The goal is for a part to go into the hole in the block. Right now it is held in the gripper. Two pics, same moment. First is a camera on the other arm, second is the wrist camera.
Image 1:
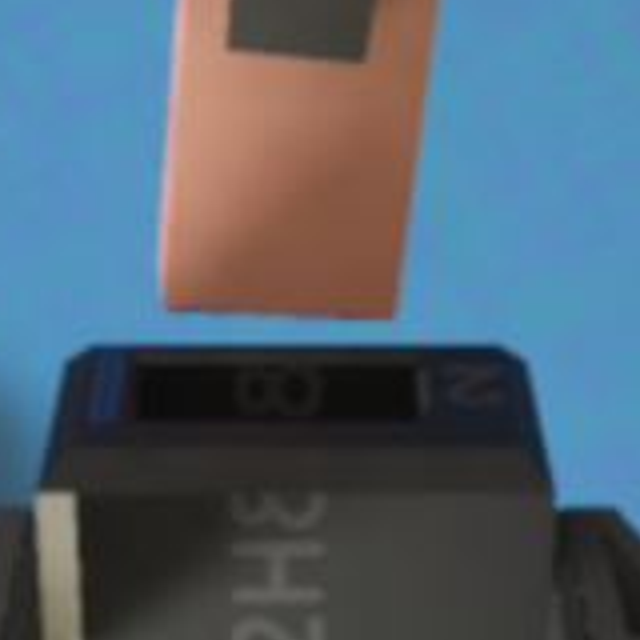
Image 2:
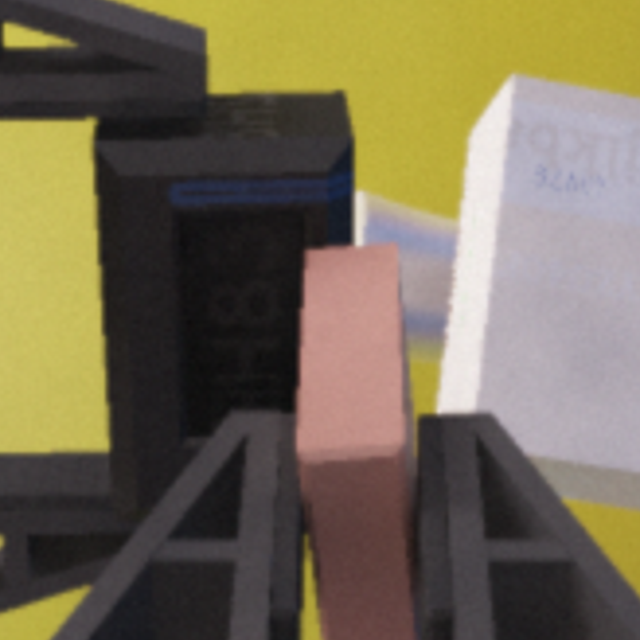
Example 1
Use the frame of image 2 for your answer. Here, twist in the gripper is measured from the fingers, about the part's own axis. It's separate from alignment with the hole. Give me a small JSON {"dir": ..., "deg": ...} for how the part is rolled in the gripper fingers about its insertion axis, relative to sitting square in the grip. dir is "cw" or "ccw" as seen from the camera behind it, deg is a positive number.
{"dir": "ccw", "deg": 6}

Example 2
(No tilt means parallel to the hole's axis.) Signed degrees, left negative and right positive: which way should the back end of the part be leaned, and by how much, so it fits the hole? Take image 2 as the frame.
+4°

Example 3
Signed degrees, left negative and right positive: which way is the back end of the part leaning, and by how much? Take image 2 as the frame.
-4°

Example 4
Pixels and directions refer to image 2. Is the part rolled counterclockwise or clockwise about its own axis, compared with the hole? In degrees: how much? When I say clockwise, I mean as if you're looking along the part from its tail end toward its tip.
6° counterclockwise

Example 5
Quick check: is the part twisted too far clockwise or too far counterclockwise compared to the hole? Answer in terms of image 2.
counterclockwise

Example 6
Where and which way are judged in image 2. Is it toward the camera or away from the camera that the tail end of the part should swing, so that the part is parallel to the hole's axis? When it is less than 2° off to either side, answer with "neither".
toward

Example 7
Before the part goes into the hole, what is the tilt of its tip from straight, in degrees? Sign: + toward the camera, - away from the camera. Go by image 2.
+5°

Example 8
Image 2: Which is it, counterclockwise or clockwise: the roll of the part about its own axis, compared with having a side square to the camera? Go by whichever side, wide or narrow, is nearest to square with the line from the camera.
counterclockwise

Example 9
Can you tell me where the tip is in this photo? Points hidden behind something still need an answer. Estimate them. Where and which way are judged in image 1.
[274, 297]

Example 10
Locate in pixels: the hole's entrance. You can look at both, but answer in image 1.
[277, 385]

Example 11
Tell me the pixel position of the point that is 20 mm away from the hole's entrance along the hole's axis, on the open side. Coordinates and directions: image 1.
[276, 110]

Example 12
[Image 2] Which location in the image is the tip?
[361, 336]

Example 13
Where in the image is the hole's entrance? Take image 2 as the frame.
[244, 330]

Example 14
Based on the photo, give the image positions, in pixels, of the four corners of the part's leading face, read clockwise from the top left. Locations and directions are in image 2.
[314, 253], [390, 246], [407, 416], [334, 422]

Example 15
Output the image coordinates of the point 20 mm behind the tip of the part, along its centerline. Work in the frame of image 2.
[362, 460]

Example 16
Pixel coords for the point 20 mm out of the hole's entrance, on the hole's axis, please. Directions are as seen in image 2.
[247, 428]

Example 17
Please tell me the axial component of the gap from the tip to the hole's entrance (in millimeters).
2.7

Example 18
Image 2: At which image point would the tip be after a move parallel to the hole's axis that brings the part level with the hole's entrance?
[360, 324]

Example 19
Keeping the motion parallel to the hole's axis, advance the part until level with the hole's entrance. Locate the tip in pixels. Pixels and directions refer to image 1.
[275, 330]

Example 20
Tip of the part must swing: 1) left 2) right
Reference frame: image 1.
2

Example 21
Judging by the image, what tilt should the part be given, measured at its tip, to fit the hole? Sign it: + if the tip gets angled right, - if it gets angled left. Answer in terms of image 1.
6°
